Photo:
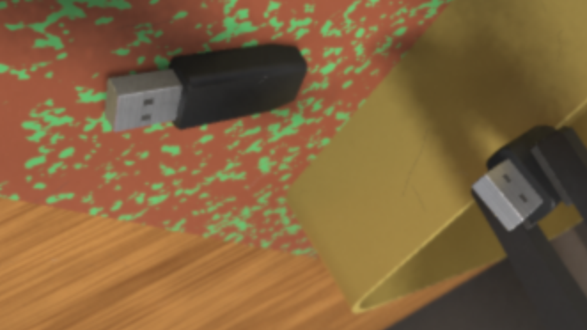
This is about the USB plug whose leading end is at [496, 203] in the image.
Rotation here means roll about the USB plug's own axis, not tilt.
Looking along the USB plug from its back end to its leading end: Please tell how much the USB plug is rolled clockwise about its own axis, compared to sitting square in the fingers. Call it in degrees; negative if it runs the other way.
7
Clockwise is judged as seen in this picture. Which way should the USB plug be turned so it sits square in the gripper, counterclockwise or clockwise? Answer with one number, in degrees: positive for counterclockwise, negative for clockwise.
-7
